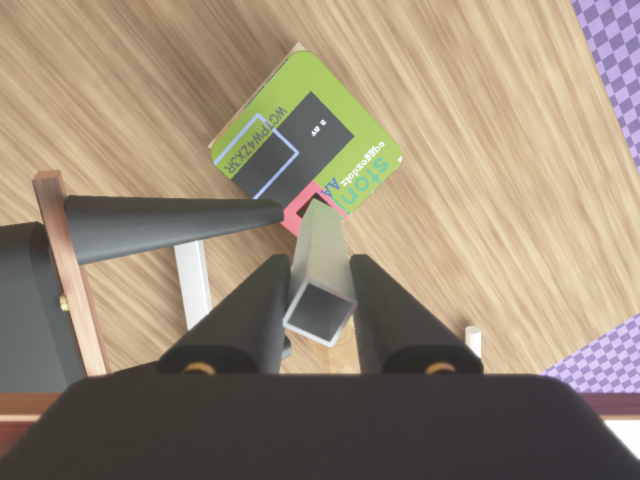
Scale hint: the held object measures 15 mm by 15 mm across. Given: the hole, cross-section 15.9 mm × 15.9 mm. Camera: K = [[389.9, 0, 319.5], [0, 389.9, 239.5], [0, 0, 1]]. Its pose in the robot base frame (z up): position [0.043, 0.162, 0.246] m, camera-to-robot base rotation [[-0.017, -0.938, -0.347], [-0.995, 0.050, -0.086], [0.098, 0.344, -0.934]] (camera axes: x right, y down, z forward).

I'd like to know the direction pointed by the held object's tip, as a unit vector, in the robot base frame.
[-0.05, -0.10, -0.99]

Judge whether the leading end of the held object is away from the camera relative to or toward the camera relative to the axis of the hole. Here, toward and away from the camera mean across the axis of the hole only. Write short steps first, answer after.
Tip at (319, 217), hole at (316, 212)
Gap along the axis ≈ 15.4 mm
Pushed straight in, it lands at (316, 209)
Its miss has a component of 2.6 px toward the camera
Scale that way ≈ 1.79 px/mm
Offset = 2.6 / 1.79 = 1.5 mm
Answer: toward

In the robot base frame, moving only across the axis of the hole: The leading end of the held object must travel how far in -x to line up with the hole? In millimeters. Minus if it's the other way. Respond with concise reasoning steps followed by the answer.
Move right ≈ -0.9 mm, along [0.28, -0.96, 0.00]
Move away from the camera ≈ 1.5 mm, along [-0.96, -0.28, 0.00]
x: -0.9 × 0.28 + 1.5 × -0.96 = -1.7 mm
Answer: 1.7

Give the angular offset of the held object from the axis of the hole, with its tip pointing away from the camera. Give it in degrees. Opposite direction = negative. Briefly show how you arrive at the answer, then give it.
If it were straight, the held object would be seen about 18° from end-on
It's seen about 14° from end-on
Its tail end leans 18 - 14 = 4° toward the camera, so its tip points away from the camera
Answer: 4

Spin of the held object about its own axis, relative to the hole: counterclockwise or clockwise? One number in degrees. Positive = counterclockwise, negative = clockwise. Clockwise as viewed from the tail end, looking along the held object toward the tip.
17

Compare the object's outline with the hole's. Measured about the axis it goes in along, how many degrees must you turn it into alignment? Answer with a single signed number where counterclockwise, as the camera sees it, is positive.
-17 degrees

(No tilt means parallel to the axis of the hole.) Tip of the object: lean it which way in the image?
Left

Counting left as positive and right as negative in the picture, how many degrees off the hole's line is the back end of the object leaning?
4°

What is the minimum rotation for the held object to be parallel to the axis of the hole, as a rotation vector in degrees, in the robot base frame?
[6, -3, 0]

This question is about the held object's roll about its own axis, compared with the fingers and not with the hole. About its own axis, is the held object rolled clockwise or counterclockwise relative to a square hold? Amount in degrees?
clockwise, 27°

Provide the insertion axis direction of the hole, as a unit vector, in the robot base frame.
[0.00, 0.00, -1.00]

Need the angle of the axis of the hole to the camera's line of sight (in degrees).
17°

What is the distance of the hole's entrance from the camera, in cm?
20.9 cm

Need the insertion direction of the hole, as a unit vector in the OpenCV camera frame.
[-0.10, -0.34, 0.93]
